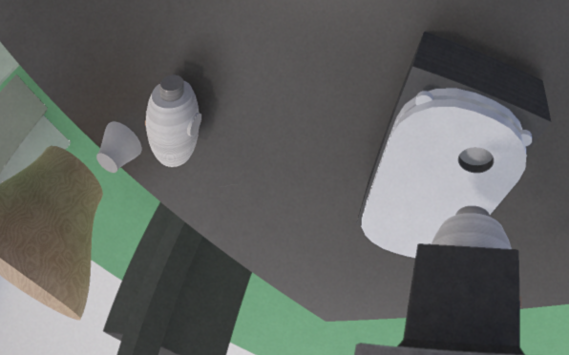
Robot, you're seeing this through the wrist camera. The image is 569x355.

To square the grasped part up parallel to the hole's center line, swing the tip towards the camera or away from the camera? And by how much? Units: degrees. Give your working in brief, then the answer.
If it were straight, the grasped part would be seen about 52° from end-on
It's seen about 54° from end-on
Its back end leans 54 - 52 = 2° away from the camera, so its tip points towards the camera
Answer: 2 degrees away
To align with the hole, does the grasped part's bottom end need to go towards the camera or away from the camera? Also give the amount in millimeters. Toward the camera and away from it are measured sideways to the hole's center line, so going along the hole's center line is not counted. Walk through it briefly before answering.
Tip at (472, 215), hole at (475, 160)
Gap along the axis ≈ 15.7 mm
Pushed straight in, it lands at (474, 177)
Its miss has a component of 17.2 px away from the camera
Scale that way ≈ 2.2 px/mm
Offset = 17.2 / 2.2 = 7.8 mm
Answer: 7.8 mm towards
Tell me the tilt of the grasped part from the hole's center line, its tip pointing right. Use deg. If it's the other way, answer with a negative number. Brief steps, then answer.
Tip at (472, 215)
10 mm back along its center line: (471, 243)
If it were straight, that would be at (471, 243)
The difference has a component of 0.0 px left
At about 3.5 px/mm, that's 0.0 / 3.5 = 0.0 mm
Its back end leans asin(0.0 / 10) = 0° that way
Answer: 0
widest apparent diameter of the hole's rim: 36 px
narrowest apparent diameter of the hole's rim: 26 px
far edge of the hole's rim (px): (475, 173)
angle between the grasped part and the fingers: 0 degrees
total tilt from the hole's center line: 1 degree
